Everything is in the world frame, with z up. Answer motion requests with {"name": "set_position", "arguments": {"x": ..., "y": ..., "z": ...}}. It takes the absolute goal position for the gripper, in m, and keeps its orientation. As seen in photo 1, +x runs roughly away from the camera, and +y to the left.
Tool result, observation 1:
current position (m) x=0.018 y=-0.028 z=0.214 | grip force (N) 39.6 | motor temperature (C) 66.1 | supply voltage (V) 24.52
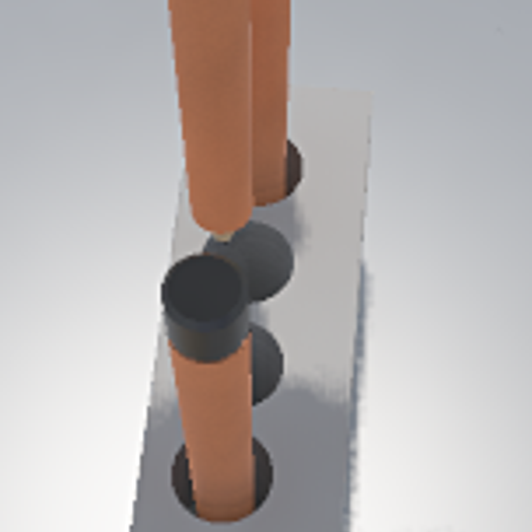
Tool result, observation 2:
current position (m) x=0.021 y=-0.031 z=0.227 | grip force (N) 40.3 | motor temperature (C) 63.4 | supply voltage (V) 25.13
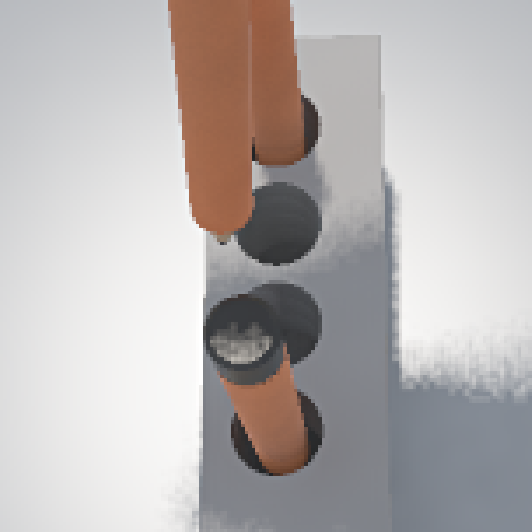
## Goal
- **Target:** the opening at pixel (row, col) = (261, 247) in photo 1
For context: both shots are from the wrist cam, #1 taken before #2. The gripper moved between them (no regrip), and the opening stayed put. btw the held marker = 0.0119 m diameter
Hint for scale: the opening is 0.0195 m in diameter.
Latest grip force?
40.3 N
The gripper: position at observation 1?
x=0.018 y=-0.028 z=0.214
